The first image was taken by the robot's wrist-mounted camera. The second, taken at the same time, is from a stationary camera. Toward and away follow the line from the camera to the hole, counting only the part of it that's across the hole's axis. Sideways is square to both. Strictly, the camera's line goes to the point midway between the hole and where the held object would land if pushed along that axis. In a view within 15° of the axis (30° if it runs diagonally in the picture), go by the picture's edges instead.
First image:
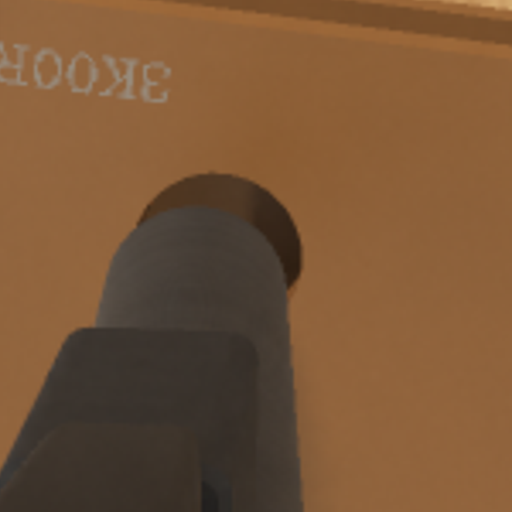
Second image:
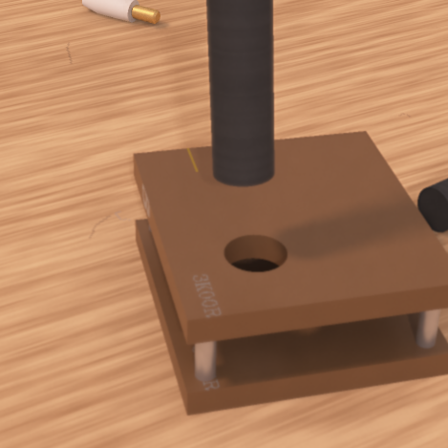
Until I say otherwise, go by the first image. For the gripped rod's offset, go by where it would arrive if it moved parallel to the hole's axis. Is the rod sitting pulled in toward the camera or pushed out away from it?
Pulled in toward the camera, 4 mm.
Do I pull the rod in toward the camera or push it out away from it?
Push it out away from the camera, 4 mm.
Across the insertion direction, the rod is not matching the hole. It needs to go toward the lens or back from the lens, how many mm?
Back from the lens, 4 mm.
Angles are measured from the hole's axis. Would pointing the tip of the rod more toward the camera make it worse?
No
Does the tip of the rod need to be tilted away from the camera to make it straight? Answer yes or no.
no
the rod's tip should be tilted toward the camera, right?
yes
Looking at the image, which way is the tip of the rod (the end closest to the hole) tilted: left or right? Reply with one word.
left
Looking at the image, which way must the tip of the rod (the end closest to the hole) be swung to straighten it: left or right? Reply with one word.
right
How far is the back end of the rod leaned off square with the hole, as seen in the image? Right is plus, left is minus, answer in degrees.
5.7°
